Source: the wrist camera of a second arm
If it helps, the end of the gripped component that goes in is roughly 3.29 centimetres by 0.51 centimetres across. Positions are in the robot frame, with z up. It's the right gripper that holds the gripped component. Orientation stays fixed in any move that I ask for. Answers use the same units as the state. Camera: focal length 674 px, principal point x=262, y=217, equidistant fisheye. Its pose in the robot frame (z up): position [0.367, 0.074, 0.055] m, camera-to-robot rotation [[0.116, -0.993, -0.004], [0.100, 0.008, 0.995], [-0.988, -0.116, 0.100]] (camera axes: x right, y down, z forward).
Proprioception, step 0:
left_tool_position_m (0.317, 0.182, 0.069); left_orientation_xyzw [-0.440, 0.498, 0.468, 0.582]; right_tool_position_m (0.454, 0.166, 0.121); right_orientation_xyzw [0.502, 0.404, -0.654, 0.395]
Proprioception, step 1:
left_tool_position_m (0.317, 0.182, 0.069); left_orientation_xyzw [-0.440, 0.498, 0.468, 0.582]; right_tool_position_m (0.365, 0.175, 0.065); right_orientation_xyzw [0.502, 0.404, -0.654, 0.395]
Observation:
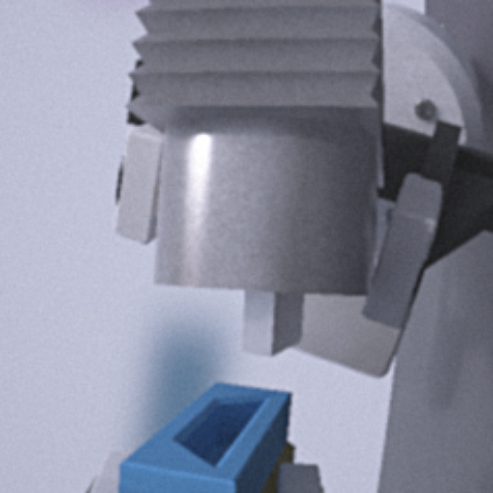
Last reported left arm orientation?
[-0.440, 0.498, 0.468, 0.582]
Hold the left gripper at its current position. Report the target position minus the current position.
(0.000, 0.000, 0.000)
